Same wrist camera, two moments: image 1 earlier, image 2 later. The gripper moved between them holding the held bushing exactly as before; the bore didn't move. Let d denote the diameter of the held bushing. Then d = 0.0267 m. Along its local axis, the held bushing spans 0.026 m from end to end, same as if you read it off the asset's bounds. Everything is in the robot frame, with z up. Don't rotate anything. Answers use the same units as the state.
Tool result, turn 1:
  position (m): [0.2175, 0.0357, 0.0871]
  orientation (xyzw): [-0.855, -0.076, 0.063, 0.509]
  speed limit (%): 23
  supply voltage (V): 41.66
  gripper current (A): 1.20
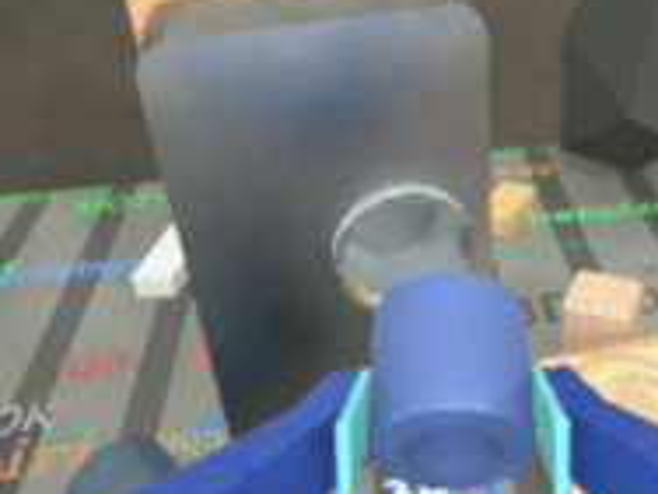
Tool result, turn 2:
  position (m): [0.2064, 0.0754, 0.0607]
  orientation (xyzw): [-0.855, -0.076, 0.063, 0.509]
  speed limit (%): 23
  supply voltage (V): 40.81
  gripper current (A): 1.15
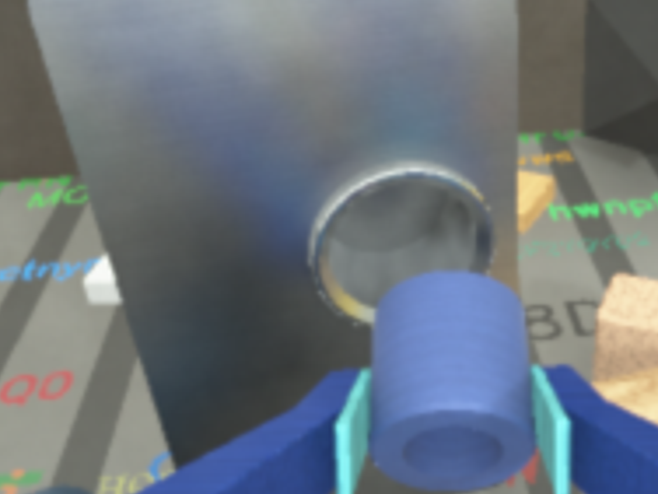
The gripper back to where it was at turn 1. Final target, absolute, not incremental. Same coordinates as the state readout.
[0.2175, 0.0357, 0.0871]

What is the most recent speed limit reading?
23%
